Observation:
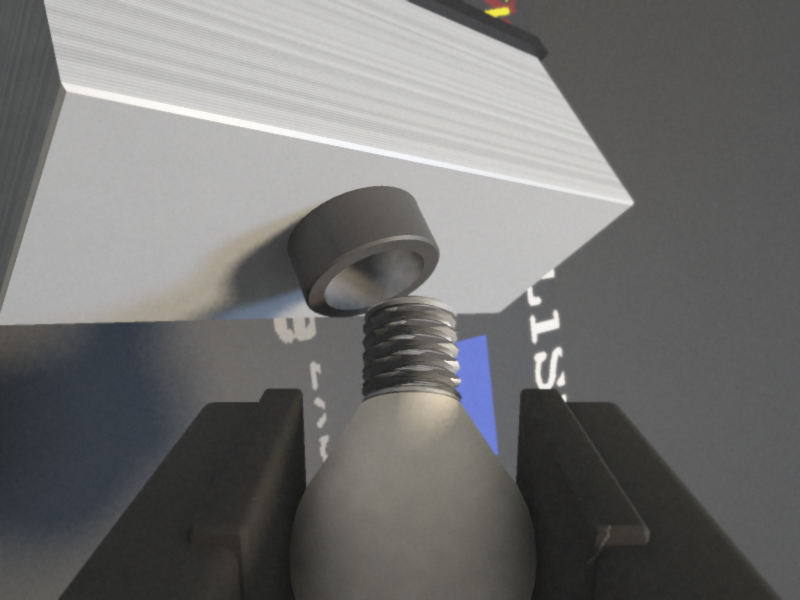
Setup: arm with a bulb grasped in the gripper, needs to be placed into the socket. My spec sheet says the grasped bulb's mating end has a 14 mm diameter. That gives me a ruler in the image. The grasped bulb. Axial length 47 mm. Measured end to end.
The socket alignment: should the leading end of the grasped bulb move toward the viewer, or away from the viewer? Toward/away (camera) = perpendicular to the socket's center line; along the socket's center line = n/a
toward

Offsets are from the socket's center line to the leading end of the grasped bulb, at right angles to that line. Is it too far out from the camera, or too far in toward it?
Too far out from the camera, 3 mm.

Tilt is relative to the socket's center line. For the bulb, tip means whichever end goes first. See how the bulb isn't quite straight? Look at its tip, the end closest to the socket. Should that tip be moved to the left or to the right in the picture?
Left

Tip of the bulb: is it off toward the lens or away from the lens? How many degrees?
Away from the lens, 4.6°

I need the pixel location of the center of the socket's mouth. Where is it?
(375, 281)

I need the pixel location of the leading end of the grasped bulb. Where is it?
(410, 315)

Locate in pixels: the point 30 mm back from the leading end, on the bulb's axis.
(412, 533)

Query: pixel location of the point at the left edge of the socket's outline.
(326, 302)

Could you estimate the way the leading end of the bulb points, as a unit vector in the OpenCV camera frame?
[0.00, -0.89, 0.45]

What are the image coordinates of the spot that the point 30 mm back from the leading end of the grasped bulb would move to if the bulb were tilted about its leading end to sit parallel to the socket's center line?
(498, 516)

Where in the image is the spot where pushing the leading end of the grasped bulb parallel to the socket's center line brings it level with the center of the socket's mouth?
(395, 280)
